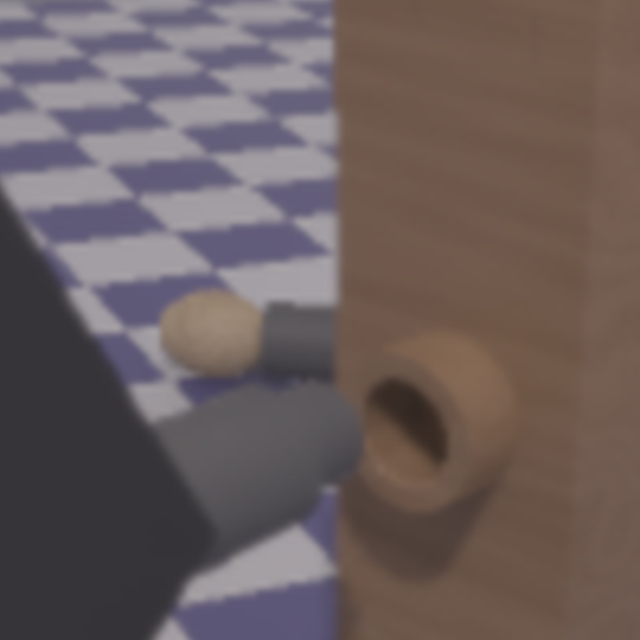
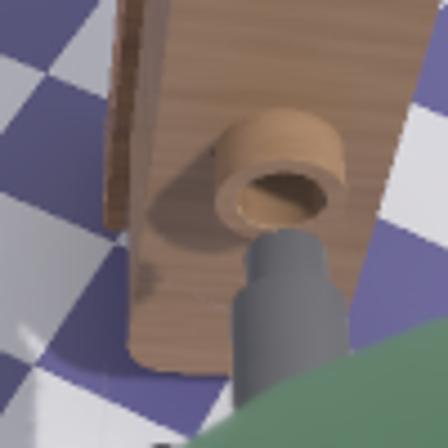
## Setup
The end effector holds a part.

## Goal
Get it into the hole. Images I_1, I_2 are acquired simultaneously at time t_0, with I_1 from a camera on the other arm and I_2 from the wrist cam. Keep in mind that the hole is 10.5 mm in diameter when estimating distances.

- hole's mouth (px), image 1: [403, 433]
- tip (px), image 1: [326, 430]
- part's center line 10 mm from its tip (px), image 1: [250, 465]
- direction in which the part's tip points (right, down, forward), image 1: [0.61, -0.35, 0.72]
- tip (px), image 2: [285, 252]
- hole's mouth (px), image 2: [281, 202]
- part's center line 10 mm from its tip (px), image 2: [289, 324]
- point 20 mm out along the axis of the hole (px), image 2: [289, 340]
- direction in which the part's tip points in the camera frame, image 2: [0.04, -0.87, 0.49]
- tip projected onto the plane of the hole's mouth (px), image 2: [281, 183]
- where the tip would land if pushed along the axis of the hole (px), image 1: [399, 397]
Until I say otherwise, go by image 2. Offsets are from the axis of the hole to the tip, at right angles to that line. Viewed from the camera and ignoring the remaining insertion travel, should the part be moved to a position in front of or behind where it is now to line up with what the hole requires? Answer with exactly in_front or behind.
behind
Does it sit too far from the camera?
No.
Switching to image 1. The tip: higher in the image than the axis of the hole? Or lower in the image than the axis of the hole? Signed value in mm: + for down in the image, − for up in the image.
-3.2
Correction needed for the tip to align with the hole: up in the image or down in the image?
down
